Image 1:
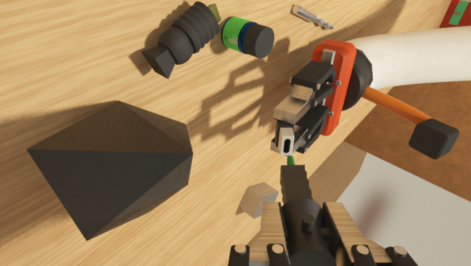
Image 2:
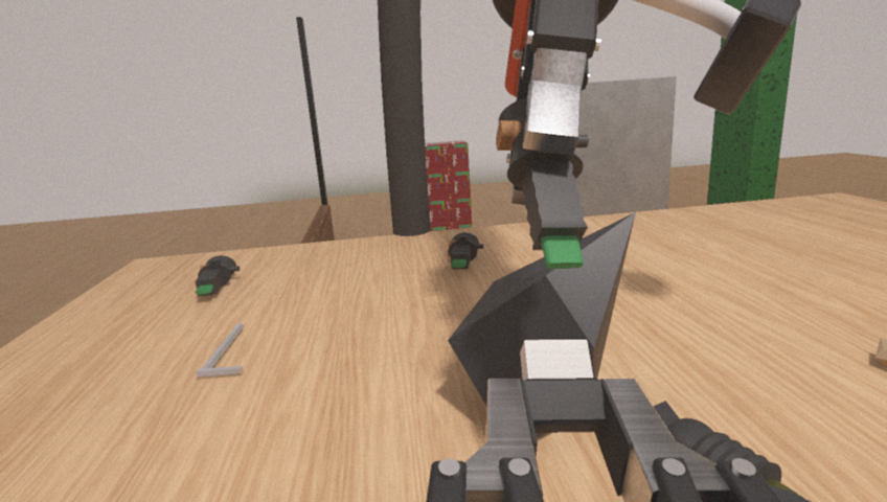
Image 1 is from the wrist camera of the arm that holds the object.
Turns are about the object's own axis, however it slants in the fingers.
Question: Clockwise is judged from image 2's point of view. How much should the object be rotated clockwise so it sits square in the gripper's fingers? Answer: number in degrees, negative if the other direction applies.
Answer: -4
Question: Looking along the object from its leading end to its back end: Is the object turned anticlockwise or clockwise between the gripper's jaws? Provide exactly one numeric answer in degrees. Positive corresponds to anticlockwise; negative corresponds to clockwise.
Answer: -4
